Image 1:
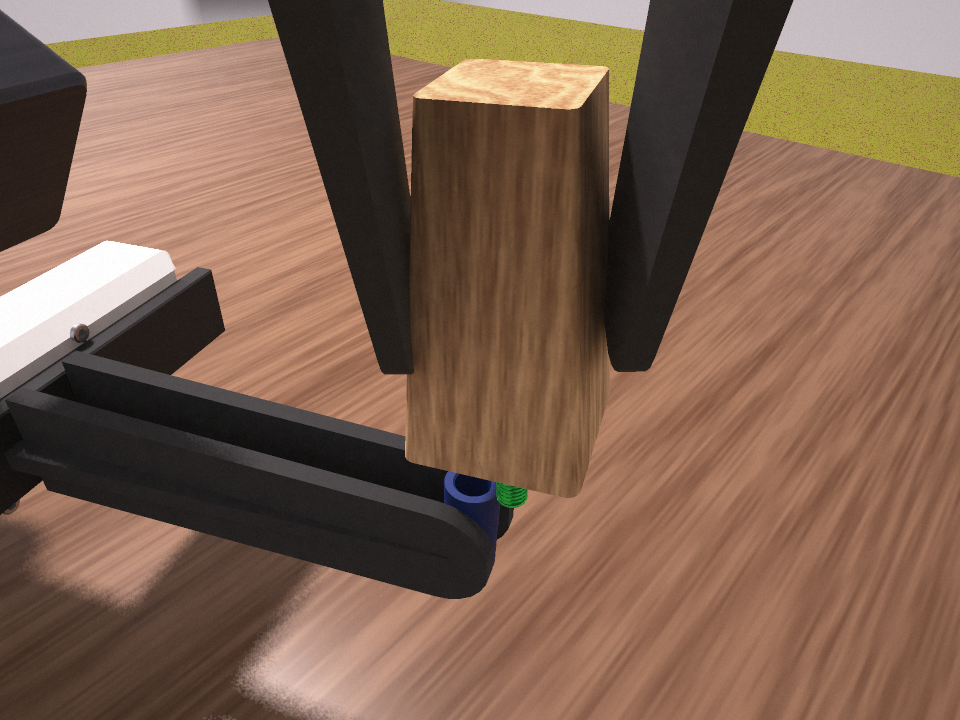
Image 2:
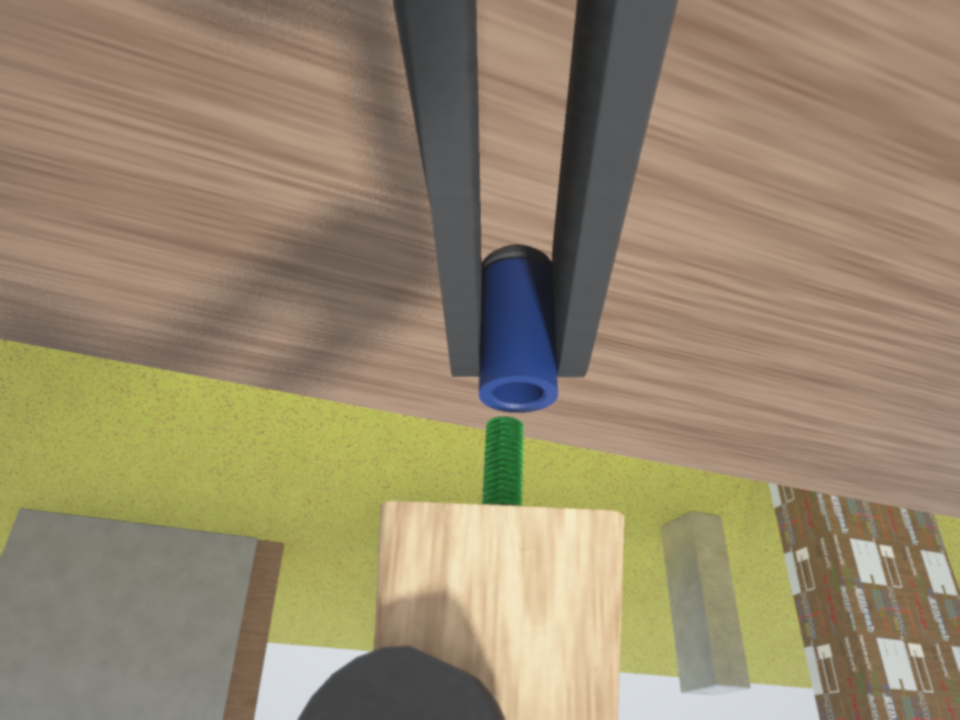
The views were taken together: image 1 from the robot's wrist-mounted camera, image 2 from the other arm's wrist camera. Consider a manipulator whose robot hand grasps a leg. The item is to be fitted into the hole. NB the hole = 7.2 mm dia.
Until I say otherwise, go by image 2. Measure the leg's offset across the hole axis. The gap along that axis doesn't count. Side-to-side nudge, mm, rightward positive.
2 mm
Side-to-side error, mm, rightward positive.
-2 mm
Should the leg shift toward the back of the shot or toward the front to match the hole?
Toward the front
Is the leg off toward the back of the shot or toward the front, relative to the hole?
Toward the back
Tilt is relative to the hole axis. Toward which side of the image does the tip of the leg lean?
Right
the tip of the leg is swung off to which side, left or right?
right
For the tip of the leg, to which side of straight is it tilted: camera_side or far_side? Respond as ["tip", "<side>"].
["tip", "far_side"]
